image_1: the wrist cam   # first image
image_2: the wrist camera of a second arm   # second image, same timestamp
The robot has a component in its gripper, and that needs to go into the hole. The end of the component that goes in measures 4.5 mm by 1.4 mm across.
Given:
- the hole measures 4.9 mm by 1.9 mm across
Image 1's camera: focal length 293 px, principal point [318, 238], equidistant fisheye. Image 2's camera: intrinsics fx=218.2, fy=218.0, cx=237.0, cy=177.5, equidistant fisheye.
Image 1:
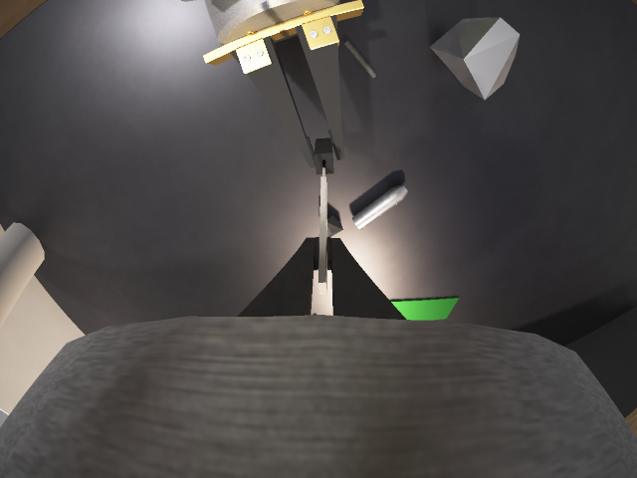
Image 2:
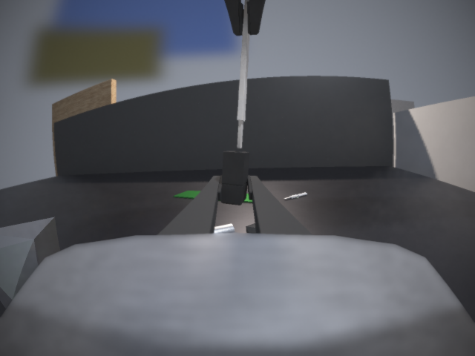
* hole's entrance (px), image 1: [324, 163]
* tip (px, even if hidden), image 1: [324, 170]
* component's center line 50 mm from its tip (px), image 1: [323, 223]
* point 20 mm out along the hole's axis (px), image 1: [324, 180]
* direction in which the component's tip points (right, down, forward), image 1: [0.02, -0.64, 0.77]
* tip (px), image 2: [239, 148]
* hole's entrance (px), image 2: [237, 151]
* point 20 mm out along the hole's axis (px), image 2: [239, 111]
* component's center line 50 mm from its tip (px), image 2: [245, 54]
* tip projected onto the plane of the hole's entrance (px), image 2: [239, 151]
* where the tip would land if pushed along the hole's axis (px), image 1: [324, 169]
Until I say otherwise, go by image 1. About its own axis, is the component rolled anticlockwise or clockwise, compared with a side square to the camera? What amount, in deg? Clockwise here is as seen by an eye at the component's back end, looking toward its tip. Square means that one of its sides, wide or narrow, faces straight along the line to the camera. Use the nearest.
Hard to tell from this view: probably between 19° clockwise and 15° anticlockwise. A closer look or another angle would help.
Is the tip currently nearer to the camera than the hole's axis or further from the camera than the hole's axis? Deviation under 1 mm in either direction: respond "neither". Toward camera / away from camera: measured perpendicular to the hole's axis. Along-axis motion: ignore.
further
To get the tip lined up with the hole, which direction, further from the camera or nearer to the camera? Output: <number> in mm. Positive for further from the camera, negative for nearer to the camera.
-3.5
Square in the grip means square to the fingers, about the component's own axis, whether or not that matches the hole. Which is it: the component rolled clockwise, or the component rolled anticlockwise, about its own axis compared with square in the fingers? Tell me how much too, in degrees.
Unclear from this view: probably between 17° clockwise and 16° anticlockwise. I'd look again from closer, or from another side.
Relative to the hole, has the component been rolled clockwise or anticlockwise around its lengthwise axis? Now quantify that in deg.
Hard to tell from this view: probably between 9° clockwise and 24° anticlockwise. A closer look or another angle would help.
